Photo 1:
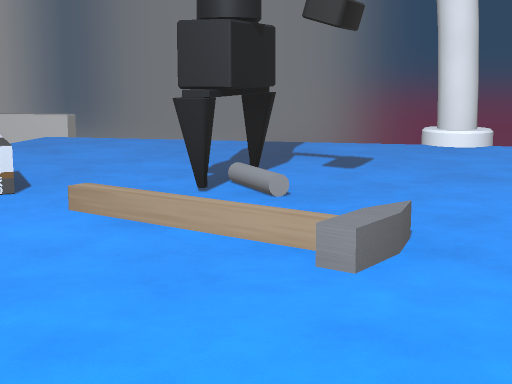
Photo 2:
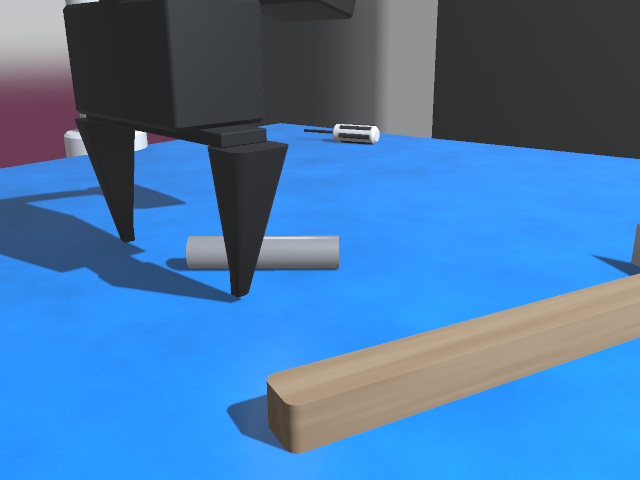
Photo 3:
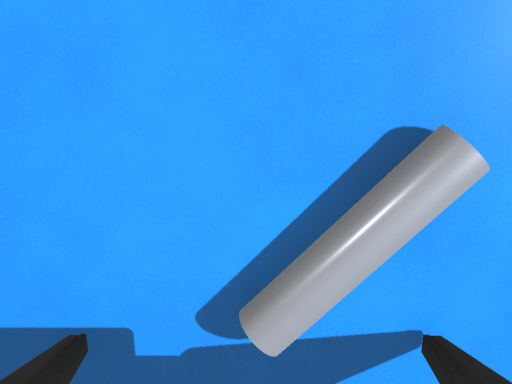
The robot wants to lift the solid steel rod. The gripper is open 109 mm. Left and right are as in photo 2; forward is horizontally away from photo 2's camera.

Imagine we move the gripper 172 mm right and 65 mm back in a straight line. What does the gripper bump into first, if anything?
The solid steel rod
